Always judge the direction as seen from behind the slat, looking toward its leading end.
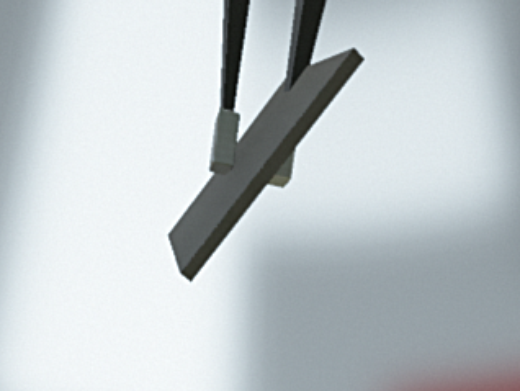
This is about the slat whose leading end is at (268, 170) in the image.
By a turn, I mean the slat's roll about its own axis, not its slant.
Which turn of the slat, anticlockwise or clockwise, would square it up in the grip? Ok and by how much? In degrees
Clockwise, 29°

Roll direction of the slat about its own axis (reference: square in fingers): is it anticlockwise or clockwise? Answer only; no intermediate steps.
Anticlockwise
